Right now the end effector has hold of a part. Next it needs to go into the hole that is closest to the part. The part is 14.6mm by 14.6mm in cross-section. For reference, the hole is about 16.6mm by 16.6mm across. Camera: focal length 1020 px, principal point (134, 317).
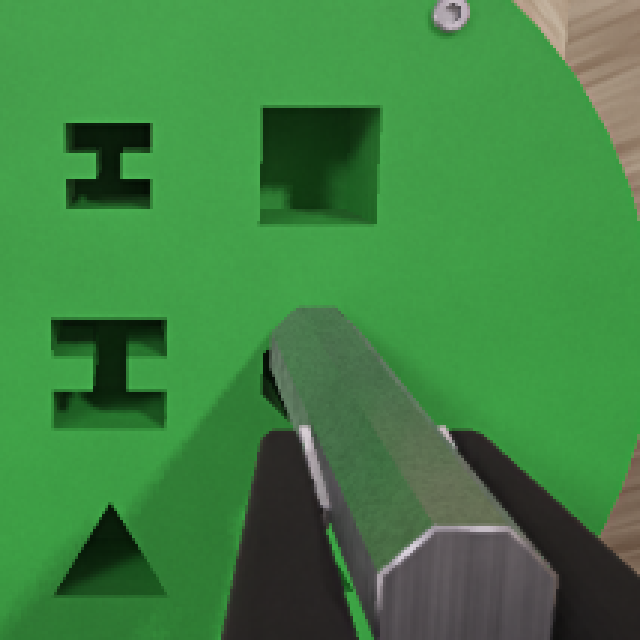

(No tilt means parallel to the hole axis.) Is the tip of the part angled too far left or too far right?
Too far right

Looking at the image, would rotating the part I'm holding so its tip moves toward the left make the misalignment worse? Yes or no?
No

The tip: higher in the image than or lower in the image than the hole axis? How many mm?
4.4 mm higher

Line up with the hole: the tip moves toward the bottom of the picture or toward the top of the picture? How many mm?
4.4 mm down

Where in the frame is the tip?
(315, 348)

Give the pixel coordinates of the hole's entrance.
(312, 374)

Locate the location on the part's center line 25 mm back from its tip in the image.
(340, 392)

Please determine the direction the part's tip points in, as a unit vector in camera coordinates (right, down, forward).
[0.03, -0.22, 0.98]

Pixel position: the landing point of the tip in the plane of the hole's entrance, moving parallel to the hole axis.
(314, 348)
